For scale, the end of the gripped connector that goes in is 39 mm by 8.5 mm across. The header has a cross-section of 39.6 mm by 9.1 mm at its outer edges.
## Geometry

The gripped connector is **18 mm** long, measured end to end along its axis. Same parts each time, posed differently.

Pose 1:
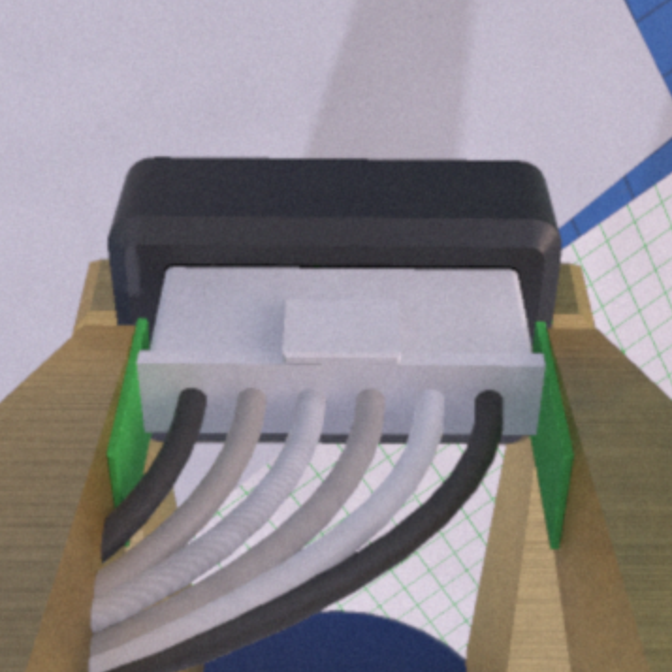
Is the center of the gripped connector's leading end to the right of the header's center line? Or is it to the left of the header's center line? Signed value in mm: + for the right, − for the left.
0

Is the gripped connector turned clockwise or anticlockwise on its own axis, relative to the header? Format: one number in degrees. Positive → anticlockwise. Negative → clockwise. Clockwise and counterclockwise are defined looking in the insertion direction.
0

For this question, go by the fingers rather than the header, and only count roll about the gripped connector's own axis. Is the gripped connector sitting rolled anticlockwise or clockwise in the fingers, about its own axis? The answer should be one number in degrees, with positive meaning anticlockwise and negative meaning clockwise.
0

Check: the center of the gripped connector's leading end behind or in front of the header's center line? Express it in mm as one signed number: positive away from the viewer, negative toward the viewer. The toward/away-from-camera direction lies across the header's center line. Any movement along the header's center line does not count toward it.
0

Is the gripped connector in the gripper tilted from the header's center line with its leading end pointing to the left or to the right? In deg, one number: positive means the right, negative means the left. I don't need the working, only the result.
0
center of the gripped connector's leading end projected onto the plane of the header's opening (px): (341, 298)
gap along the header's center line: 0 mm

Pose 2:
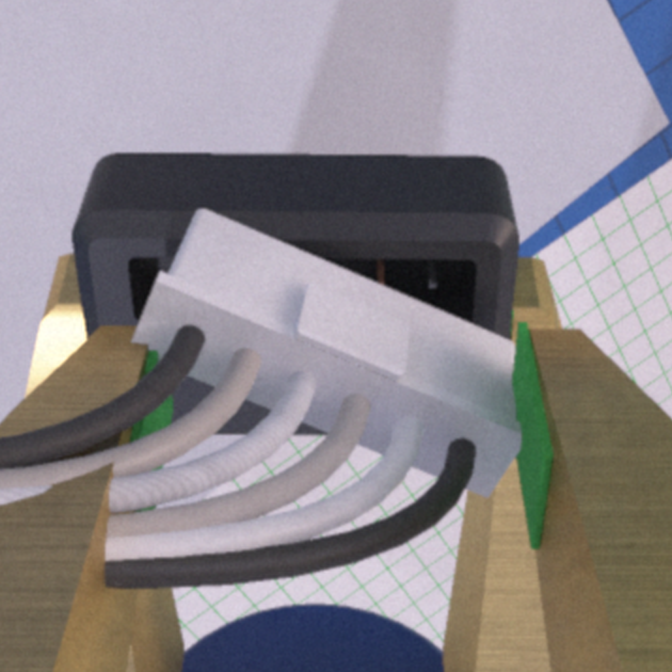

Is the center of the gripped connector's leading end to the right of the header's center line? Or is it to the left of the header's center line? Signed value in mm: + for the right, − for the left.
+5

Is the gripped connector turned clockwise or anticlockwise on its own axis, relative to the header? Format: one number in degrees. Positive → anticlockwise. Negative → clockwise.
-23

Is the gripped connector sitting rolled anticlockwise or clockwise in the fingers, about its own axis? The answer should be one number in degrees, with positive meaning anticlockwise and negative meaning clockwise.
-23

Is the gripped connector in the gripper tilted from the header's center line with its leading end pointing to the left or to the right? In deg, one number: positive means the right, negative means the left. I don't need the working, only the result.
+6
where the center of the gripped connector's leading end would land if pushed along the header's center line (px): (346, 292)
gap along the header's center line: 2 mm

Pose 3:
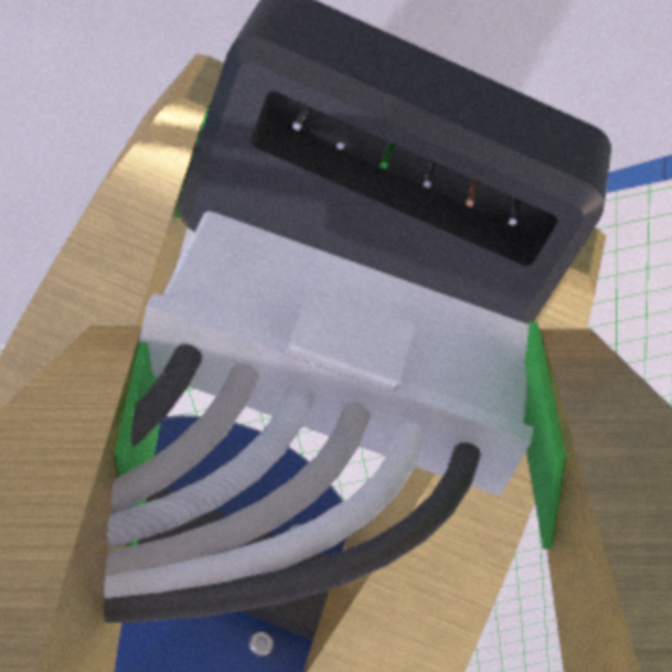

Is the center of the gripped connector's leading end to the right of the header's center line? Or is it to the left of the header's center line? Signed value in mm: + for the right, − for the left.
0

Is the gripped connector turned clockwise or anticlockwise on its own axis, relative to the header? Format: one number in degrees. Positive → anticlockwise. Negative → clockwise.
+4

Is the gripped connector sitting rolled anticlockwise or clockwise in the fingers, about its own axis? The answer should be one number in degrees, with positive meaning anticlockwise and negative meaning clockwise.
-15

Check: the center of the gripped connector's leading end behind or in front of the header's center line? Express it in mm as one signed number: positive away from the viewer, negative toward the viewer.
0

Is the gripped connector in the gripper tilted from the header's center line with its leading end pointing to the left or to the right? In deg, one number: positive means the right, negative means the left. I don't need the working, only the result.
-1
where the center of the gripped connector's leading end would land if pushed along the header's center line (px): (402, 182)
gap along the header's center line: 23 mm

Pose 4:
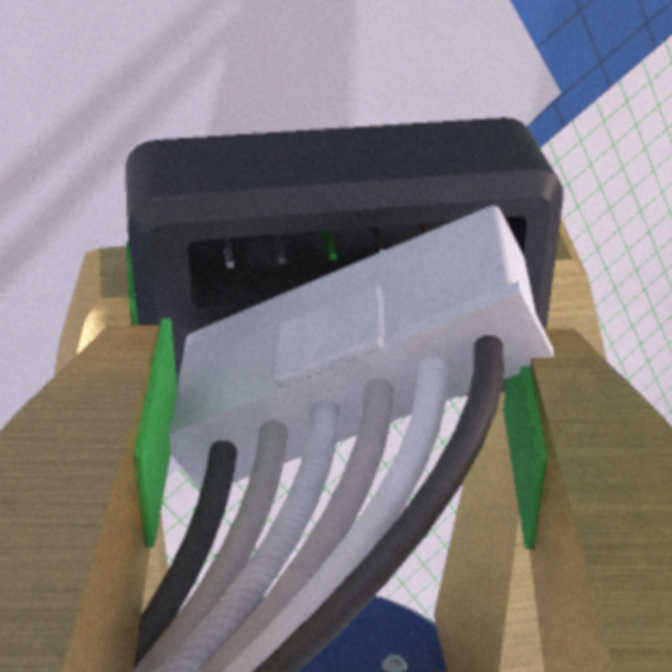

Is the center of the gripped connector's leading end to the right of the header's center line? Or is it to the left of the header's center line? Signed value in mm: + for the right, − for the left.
-2

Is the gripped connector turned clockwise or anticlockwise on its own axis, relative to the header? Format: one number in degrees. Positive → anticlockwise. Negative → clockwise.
+27

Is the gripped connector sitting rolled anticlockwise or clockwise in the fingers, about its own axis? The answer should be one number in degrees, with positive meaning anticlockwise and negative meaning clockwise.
+27

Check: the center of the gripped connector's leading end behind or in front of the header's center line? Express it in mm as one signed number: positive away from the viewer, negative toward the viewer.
+1

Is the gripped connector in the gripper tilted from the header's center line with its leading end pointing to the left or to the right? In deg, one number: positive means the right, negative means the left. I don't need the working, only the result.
+9
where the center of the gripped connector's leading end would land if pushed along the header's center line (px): (343, 271)
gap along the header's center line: 6 mm

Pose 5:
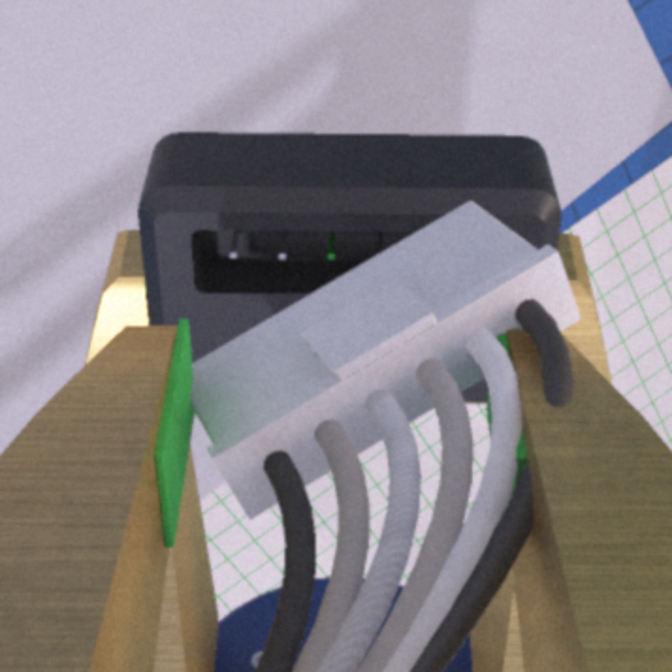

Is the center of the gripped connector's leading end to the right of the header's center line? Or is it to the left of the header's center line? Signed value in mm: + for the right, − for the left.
-2

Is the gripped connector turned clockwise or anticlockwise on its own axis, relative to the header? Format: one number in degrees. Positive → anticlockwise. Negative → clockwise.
+22

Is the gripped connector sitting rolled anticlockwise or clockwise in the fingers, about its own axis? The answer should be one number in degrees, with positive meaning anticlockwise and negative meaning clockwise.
+24

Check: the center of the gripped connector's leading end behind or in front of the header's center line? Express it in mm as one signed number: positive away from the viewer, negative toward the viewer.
-1

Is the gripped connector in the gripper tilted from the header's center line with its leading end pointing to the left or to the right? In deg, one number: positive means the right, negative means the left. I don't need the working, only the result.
-22
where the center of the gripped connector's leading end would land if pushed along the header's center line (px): (339, 257)
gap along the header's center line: 12 mm

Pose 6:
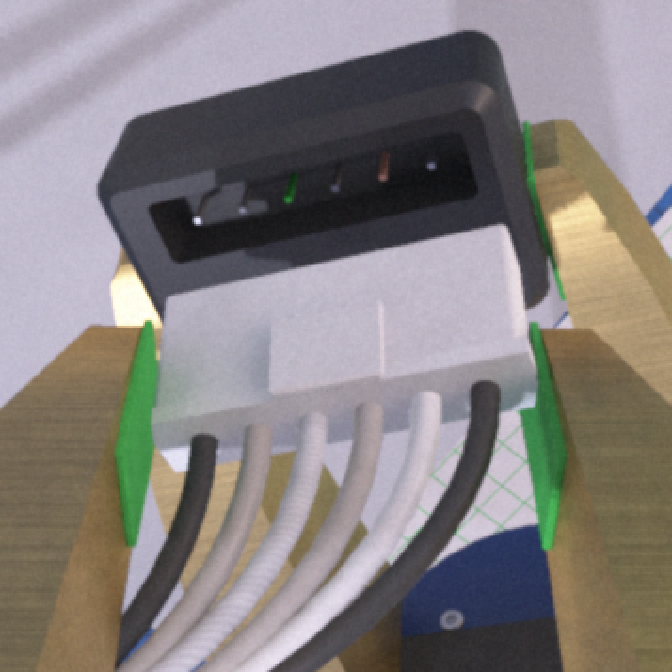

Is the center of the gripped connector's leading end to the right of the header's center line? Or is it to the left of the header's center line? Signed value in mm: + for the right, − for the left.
+5

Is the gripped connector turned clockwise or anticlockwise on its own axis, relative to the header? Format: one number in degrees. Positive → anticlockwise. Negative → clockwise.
-1

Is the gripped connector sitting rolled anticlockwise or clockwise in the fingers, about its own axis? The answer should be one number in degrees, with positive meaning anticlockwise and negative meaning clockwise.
+18

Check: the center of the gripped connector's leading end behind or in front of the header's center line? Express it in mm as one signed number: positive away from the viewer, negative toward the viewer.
+1

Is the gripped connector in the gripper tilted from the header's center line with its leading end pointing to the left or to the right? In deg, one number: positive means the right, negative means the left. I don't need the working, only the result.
-8
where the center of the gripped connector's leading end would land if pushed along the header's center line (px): (352, 216)
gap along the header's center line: 14 mm

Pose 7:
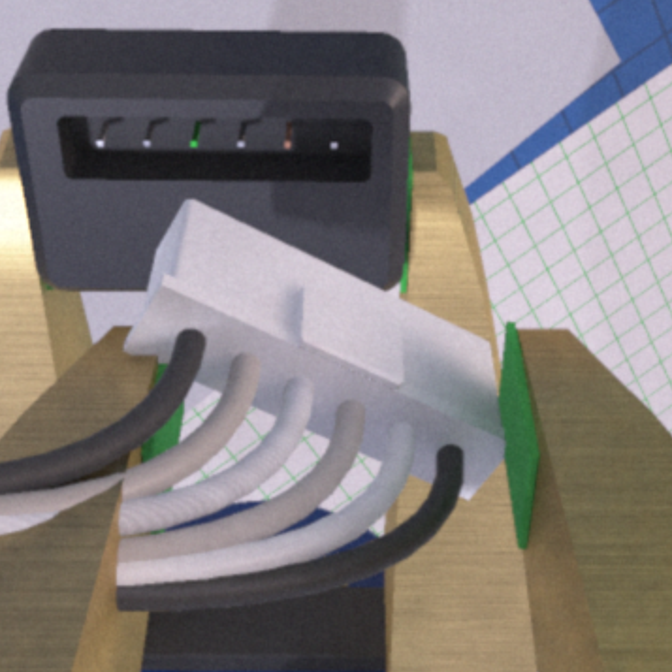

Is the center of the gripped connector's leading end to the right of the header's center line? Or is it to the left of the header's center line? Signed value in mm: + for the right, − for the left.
+15

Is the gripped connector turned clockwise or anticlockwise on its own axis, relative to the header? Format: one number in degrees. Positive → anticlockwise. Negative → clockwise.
-29

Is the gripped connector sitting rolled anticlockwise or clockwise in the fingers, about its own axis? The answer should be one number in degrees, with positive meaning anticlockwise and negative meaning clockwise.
-29

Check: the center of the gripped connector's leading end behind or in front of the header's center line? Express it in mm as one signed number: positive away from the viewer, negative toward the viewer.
+3

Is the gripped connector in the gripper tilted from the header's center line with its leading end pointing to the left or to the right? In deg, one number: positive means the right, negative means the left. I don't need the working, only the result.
0
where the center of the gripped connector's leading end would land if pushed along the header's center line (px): (330, 182)
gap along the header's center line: 26 mm

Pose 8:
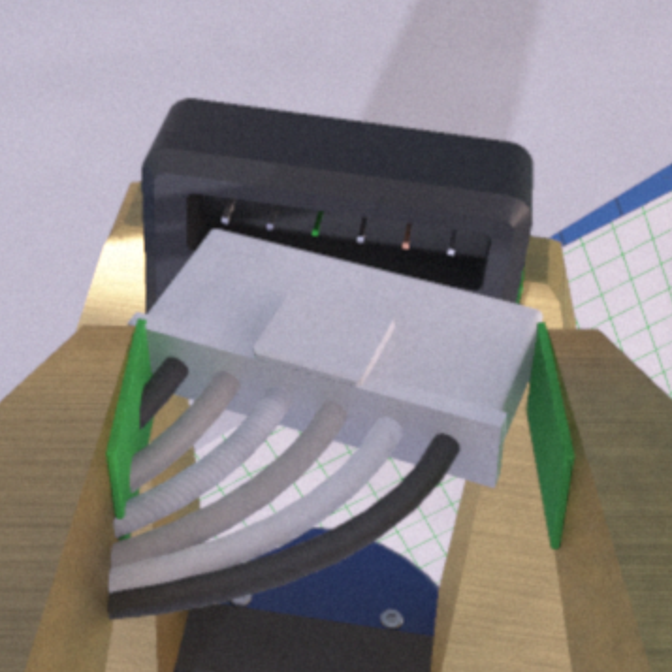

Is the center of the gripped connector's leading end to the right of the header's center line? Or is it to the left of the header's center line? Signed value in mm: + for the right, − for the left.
+5

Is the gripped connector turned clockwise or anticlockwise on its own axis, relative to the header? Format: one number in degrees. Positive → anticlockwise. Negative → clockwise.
+4

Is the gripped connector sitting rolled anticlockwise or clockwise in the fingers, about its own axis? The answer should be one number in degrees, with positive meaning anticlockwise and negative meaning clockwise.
+1

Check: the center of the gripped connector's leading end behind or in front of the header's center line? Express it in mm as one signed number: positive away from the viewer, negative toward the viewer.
-9

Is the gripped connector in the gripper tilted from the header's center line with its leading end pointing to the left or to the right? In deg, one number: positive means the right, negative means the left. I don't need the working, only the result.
+14
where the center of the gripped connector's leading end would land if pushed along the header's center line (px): (390, 192)
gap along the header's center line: 22 mm
